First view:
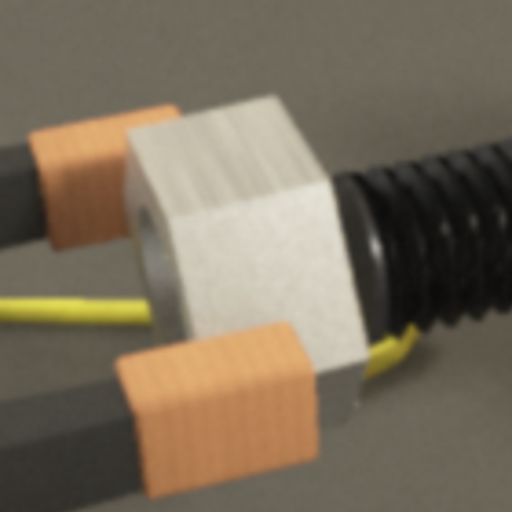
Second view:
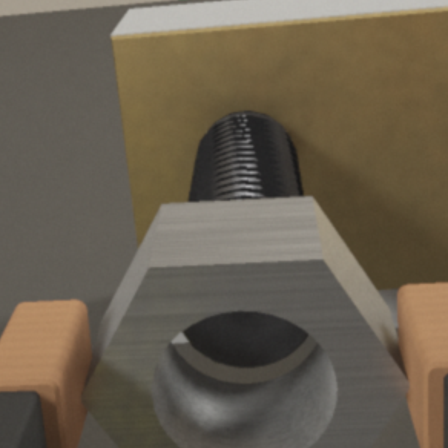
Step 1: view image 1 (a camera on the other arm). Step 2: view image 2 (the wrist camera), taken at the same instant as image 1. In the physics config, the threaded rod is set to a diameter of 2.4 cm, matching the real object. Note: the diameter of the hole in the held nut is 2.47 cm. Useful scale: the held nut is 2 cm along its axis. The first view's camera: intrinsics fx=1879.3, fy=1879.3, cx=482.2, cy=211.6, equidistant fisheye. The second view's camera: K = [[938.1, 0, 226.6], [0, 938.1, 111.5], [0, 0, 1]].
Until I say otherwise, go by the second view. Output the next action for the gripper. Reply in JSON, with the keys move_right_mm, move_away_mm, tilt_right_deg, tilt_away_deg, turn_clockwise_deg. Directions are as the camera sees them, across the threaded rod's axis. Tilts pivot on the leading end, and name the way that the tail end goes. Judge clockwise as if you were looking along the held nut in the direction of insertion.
{"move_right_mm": 0.3, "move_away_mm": 1.1, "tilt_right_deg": 0, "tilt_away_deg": -2, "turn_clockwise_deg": 0}
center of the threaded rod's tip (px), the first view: (348,261)
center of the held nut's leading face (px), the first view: (314,260)
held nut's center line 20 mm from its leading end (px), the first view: (167,297)
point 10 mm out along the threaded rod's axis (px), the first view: (275,276)
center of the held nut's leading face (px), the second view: (244,314)
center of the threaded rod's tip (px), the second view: (246,306)
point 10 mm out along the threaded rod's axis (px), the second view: (245,338)
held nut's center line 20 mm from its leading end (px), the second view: (244,391)
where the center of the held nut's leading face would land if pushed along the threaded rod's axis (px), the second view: (244,300)
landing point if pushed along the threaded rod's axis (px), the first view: (347,253)
